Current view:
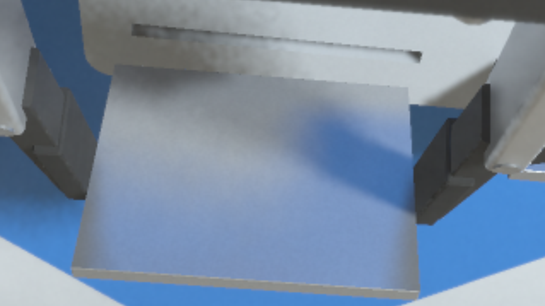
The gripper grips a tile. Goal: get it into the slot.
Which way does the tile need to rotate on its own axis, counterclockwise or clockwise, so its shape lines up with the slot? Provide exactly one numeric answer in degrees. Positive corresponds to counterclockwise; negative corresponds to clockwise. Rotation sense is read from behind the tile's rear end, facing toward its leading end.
-1.2
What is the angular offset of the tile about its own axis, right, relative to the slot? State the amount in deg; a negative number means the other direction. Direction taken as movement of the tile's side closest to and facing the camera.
-1.2
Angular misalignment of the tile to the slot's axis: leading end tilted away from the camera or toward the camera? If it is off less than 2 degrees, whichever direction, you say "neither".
neither
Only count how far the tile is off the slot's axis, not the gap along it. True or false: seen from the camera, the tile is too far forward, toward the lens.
False
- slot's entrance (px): (277, 43)
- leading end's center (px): (262, 80)
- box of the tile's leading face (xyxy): [115, 63, 408, 97]
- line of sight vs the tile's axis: 47.2 degrees
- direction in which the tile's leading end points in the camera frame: [0.03, -0.78, 0.63]
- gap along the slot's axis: 8 mm
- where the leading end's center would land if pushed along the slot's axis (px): (264, 55)
